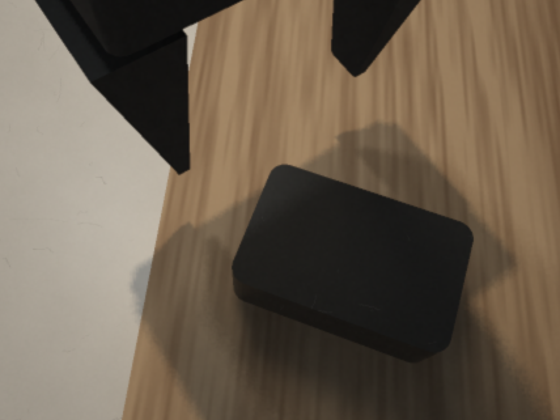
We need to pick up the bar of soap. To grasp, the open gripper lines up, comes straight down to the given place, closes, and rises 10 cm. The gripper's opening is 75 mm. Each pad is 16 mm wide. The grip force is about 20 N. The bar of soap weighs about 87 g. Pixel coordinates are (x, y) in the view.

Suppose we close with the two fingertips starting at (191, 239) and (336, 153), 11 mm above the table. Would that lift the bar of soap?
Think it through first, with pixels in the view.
Way in: clear.
The fingers overlap it by 13 mm from their tips.
They meet a corner or a slope.
That's too steep for friction to hold.
Answer: No
